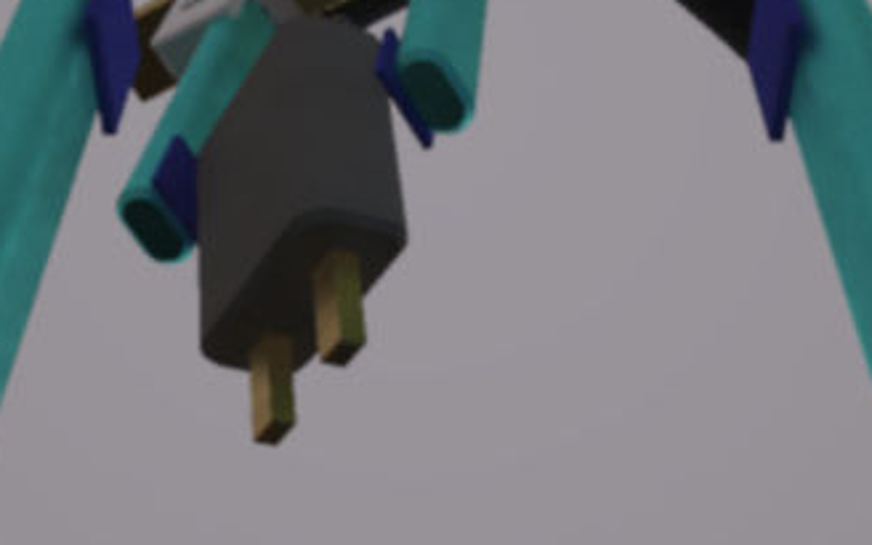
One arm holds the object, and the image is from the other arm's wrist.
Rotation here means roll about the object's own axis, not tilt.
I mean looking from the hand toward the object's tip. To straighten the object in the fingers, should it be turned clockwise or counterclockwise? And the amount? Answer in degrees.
Counterclockwise, 31°

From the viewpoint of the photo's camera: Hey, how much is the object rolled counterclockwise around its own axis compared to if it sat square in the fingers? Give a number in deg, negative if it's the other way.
31
